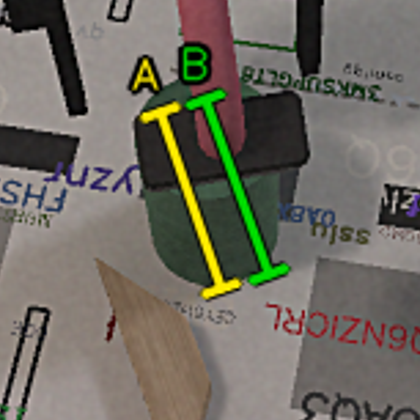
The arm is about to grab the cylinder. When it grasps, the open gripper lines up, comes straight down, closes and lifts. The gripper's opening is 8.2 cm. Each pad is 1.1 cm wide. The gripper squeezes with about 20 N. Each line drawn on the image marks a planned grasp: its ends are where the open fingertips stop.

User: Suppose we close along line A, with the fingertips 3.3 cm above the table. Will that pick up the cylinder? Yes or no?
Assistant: Yes
